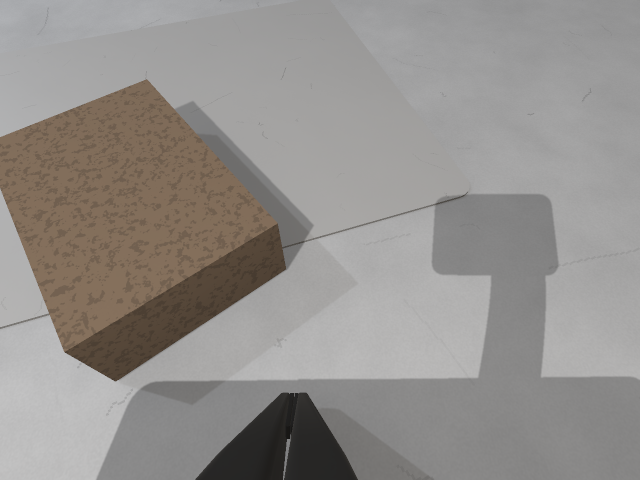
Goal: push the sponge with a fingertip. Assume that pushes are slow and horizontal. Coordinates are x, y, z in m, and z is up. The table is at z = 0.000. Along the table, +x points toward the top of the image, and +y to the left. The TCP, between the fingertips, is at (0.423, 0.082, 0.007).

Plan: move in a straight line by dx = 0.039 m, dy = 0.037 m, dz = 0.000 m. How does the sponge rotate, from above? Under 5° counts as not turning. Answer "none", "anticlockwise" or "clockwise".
none
